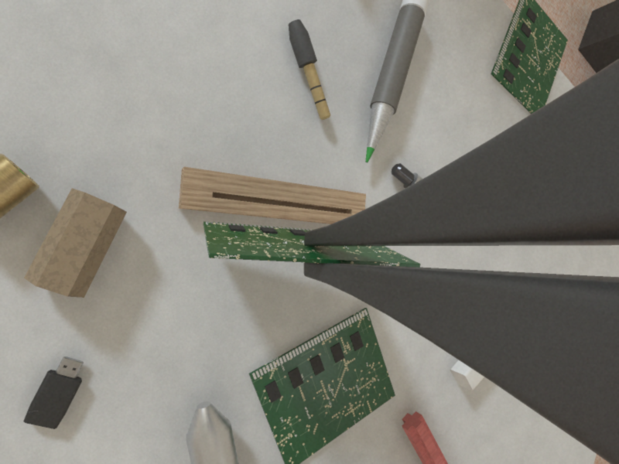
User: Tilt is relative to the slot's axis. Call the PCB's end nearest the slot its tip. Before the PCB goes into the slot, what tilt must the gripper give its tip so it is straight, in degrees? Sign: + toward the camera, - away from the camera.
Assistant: +11°
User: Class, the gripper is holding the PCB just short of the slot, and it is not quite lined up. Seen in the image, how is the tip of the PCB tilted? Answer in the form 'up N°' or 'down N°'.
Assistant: up 10°
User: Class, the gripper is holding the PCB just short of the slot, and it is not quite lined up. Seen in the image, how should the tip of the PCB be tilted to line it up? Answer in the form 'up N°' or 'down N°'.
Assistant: down 10°
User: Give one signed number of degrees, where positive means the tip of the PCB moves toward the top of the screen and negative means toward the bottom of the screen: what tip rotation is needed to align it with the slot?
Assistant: -10
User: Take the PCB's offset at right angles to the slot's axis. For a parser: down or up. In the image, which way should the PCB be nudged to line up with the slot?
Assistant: up
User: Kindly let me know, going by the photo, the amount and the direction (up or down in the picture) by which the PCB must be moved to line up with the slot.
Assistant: Up, 12.4 mm
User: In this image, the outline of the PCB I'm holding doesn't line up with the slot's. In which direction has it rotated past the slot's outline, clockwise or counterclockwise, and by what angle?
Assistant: Counterclockwise, 2°.
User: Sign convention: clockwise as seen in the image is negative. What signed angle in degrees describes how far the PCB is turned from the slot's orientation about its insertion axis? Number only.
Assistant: 2
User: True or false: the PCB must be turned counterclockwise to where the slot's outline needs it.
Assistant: False
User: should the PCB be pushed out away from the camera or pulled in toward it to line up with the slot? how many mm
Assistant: pushed out away from the camera, 7.3 mm
